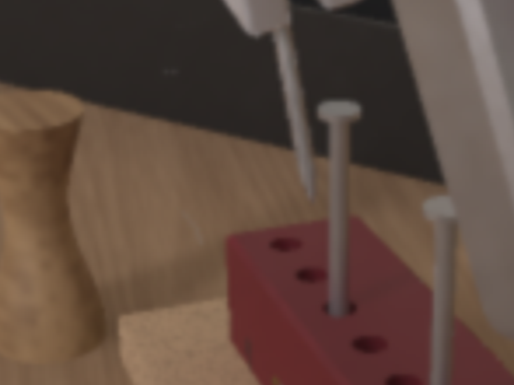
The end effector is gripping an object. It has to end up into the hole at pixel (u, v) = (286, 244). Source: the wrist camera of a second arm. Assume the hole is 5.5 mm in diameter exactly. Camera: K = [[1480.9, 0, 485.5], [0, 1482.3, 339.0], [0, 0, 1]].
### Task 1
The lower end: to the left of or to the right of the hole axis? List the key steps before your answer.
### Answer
Lower end at [313, 203], hole at [286, 244]
Gap along the axis ≈ 7.2 mm
Pushed straight in, it lands at [313, 242]
Its miss has a component of 28.0 px to the right
Scale that way ≈ 5.94 px/mm
Offset = 28.0 / 5.94 = 4.7 mm
=> right
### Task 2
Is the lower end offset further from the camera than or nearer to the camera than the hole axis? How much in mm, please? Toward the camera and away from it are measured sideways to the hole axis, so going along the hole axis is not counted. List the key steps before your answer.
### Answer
Lower end at [313, 203], hole at [286, 244]
Gap along the axis ≈ 7.2 mm
Pushed straight in, it lands at [313, 242]
Its miss has a component of 1.5 px further from the camera
Scale that way ≈ 2.53 px/mm
Offset = 1.5 / 2.53 = 0.6 mm
=> 0.6 mm further
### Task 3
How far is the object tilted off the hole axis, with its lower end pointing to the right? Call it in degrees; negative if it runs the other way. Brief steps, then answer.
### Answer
Lower end at [313, 203]
20 mm back along its center line: [291, 84]
If it were straight, that would be at [312, 89]
The difference has a component of 20.2 px to the left
At about 6.19 px/mm, that's 20.2 / 6.19 = 3.3 mm
Its upper end leans asin(3.3 / 20) = 9° that way, so its lower end points to the right
=> 9
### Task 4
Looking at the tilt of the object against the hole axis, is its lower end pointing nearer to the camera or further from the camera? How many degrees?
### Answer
17° nearer
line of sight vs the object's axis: 83°
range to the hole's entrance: 25.3 cm
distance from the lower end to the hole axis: 4.7 mm
